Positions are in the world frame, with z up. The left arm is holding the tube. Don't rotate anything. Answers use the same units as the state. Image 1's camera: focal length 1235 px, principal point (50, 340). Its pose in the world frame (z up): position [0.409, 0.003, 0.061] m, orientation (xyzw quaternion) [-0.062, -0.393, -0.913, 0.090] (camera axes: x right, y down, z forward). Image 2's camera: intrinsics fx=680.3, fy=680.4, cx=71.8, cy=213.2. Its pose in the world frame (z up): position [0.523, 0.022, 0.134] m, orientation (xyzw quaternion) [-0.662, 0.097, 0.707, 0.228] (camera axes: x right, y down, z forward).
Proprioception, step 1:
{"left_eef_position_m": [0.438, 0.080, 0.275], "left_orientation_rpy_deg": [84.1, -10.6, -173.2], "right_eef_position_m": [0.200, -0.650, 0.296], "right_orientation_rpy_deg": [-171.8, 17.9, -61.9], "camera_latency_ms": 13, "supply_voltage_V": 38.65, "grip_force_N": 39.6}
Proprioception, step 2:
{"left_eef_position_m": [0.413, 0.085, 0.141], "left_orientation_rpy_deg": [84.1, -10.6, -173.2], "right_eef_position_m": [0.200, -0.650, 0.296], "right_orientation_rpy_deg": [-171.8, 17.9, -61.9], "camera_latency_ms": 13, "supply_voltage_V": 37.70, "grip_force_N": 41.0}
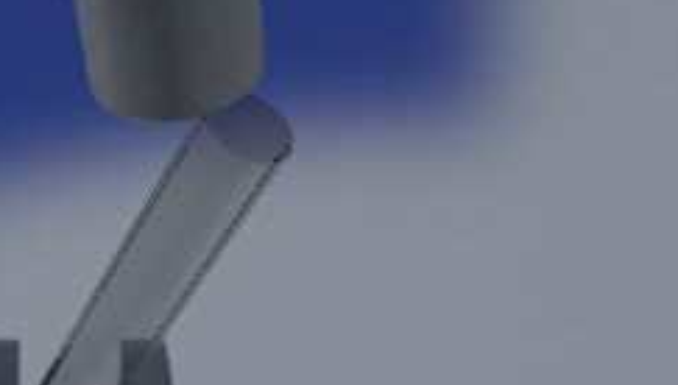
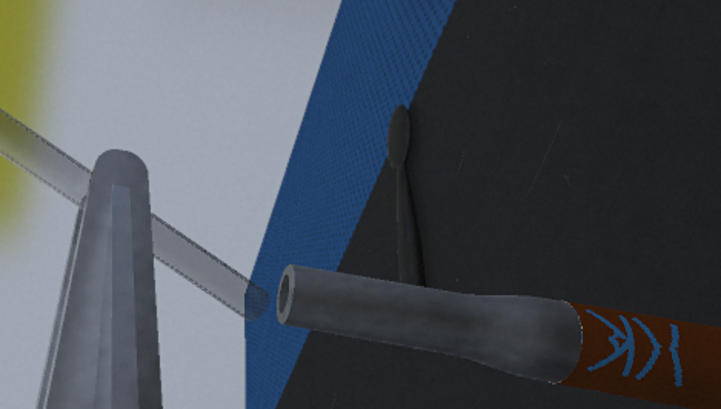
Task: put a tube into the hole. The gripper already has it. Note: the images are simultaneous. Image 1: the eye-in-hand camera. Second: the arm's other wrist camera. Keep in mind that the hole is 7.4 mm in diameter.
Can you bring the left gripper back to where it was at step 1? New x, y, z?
[0.438, 0.080, 0.275]
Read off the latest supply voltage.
37.70 V
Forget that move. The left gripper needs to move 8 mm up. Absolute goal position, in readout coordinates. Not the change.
[0.413, 0.085, 0.149]
